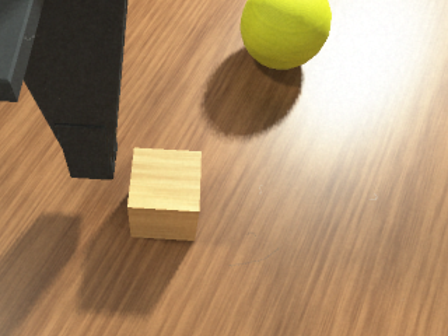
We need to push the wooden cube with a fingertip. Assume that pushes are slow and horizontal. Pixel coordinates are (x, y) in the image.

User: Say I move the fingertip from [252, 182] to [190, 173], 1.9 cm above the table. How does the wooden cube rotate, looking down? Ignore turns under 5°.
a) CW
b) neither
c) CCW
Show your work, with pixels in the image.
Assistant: In the image, it goes mostly left.
The center of mass is at [165, 195]. Projected to the push's height, it's at [165, 190].
The push's line passes above the center of mass.
Pushing left, above the center of mass, turns it counterclockwise.
Answer: c
